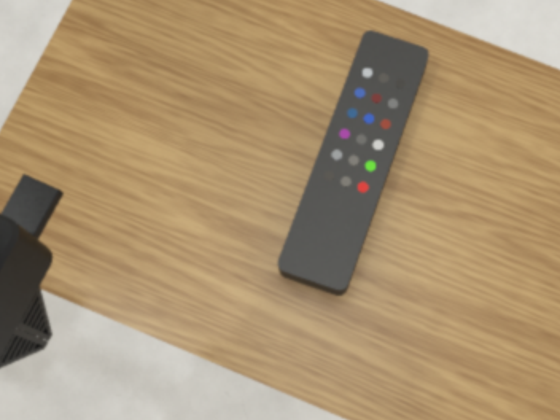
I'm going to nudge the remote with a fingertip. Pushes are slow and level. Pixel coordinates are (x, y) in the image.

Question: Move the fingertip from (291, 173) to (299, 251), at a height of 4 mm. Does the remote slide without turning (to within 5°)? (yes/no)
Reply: no
